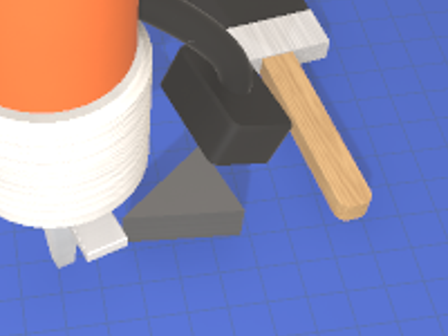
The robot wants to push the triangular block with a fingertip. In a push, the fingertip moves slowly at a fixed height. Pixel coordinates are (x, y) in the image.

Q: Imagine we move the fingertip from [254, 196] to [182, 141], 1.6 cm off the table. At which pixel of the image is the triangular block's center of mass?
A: [188, 203]

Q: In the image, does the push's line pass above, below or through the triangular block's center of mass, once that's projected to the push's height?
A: Above it

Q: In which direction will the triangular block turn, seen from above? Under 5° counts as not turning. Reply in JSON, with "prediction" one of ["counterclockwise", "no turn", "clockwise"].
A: {"prediction": "counterclockwise"}
